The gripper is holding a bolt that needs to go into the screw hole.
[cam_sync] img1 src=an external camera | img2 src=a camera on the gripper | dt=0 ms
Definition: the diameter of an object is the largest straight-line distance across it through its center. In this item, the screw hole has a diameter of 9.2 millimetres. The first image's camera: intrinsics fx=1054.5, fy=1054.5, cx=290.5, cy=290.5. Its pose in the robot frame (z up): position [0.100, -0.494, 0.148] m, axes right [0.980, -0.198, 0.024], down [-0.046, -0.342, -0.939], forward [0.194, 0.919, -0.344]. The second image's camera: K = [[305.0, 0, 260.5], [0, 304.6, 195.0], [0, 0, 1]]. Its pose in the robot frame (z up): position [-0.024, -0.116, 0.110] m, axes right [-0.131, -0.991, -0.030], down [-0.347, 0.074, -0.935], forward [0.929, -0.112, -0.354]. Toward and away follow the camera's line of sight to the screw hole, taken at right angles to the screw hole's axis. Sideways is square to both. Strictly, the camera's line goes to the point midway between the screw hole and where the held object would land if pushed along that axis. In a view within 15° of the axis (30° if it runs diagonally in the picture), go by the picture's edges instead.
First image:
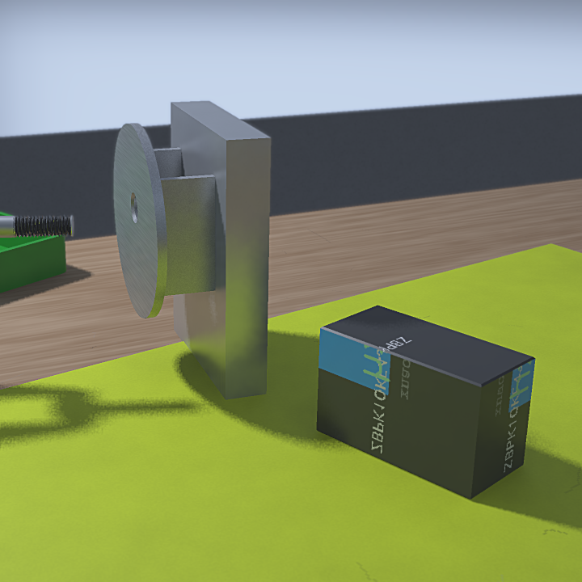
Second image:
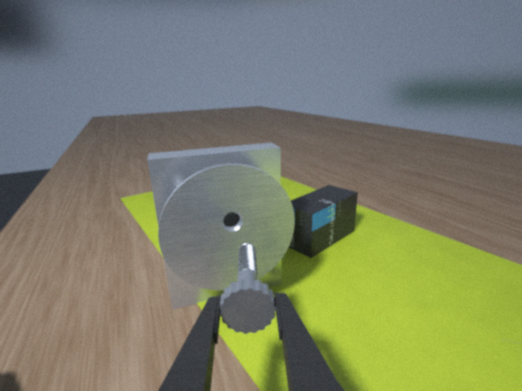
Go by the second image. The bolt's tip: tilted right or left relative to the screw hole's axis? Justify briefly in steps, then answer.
Tip at x=247, y=250
30 mm back along its center line: x=247, y=293
If it were straight, that would be at x=267, y=290
The difference has a component of 18.9 px left
At about 2.75 px/mm, that's 18.9 / 2.75 = 6.9 mm
Its back end leans asin(6.9 / 30) = 13° that way, so its tip points right
So: Right
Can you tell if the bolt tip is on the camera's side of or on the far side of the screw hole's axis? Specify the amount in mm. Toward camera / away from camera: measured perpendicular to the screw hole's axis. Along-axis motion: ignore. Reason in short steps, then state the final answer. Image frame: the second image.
The second image: tip at x=247, y=250, screw hole at x=232, y=221
The first image: tip at x=73, y=225, screw hole at x=134, y=207
Let g be the gap along the axis, d the offset away from the second image's camera, and s the offset to the right in the second image
s ≈ 0.1 mm
In the second image it looks 14.7 mm out along the axis: 0.46 g + 0.89 d = 14.7
In the first image it looks 22.2 mm out along the axis: 0.98 g - 0.02 d - 0.21 s = 22.2
Solving: g = 22.8 mm, d = 4.7 mm
So: 4.7 mm to the far side
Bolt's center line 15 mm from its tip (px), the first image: x=30, y=226
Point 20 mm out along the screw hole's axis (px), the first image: x=79, y=211
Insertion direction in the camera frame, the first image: [0.93, -0.10, 0.34]
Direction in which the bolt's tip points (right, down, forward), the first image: [0.99, -0.02, 0.12]
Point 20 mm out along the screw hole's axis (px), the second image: x=241, y=239
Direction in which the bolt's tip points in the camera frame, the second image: [-0.05, -0.35, 0.93]
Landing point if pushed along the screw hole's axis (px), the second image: x=236, y=228
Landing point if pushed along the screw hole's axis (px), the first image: x=135, y=220
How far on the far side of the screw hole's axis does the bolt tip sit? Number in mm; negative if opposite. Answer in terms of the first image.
-0.4
